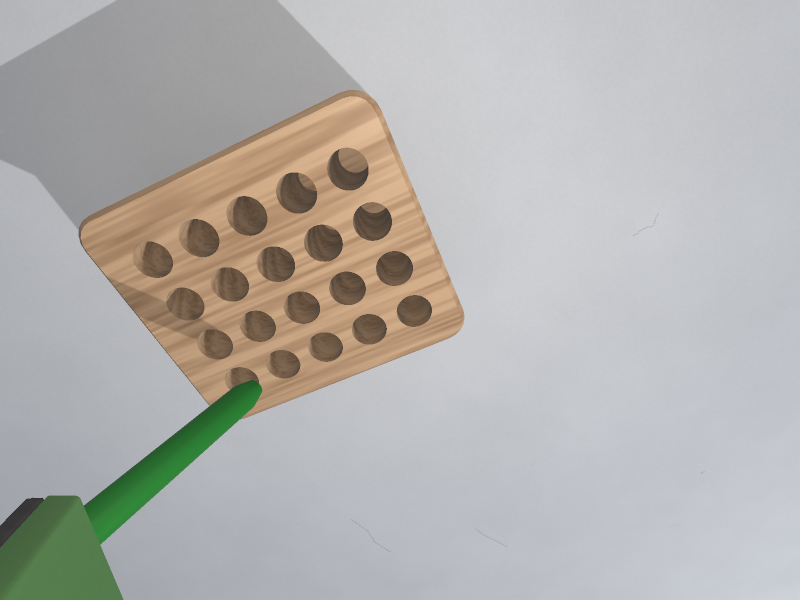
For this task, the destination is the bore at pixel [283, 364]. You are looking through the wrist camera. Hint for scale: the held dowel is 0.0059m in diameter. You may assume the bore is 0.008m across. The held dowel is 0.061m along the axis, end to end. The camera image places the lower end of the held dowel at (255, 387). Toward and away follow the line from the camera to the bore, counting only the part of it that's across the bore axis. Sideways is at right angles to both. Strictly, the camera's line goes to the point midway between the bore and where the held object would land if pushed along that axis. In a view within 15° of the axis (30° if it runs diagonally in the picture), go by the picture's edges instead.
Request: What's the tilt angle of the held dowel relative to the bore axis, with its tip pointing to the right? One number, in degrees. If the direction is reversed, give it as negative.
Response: +23
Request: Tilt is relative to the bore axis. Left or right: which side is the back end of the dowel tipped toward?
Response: Left
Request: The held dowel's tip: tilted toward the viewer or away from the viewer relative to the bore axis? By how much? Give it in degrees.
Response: Toward, 12 degrees
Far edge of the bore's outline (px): (277, 377)
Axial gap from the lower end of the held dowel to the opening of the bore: 0.0089 m
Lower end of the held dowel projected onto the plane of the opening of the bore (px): (265, 364)
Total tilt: 25 degrees
